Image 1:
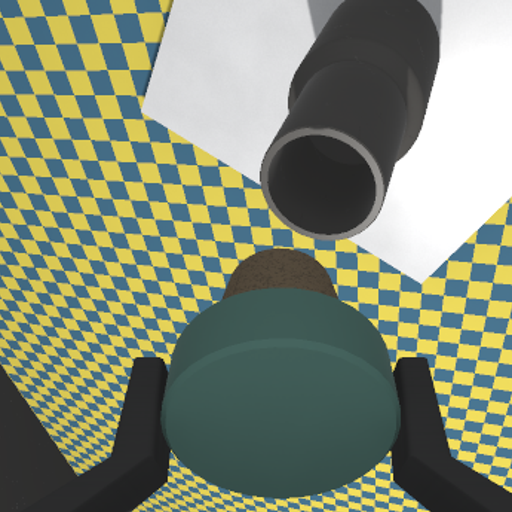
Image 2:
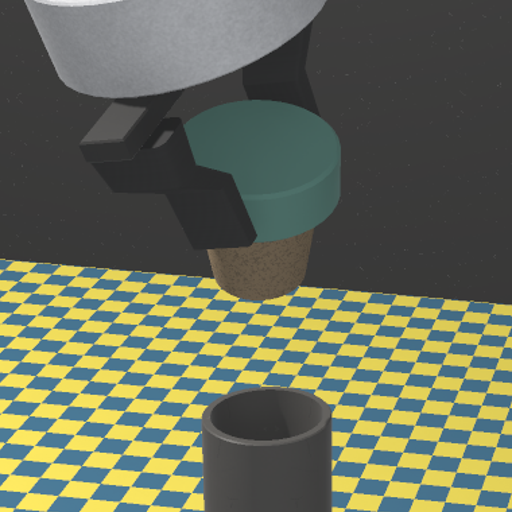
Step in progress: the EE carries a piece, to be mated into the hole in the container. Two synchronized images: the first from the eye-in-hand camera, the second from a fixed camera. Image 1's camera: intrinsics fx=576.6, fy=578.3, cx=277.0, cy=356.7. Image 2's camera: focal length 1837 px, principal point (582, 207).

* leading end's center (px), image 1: (280, 293)
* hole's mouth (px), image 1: (320, 188)
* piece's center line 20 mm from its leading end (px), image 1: (280, 348)
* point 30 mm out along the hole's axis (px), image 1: (293, 250)
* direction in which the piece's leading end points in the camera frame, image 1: [0.00, -0.68, 0.74]
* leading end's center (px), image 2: (259, 270)
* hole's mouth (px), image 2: (267, 414)
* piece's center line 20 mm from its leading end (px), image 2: (258, 215)
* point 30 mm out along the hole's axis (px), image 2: (265, 320)
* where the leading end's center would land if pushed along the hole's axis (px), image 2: (262, 415)
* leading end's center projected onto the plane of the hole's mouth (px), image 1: (323, 192)

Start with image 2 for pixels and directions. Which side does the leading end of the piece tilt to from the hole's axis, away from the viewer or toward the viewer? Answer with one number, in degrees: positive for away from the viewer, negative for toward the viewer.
18

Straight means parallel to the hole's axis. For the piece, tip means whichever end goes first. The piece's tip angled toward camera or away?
away

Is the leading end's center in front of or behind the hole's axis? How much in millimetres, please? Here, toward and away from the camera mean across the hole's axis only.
0.4 mm in front

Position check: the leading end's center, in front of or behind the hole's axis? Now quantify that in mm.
0.4 mm in front

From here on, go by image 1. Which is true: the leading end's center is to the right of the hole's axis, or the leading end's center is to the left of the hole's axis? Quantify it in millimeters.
1.2 mm right

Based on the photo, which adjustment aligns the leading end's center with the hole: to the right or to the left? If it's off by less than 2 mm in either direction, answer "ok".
ok

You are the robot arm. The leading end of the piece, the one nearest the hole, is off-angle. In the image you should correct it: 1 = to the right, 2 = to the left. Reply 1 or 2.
1

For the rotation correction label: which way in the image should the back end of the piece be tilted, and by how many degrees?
Left, 14°
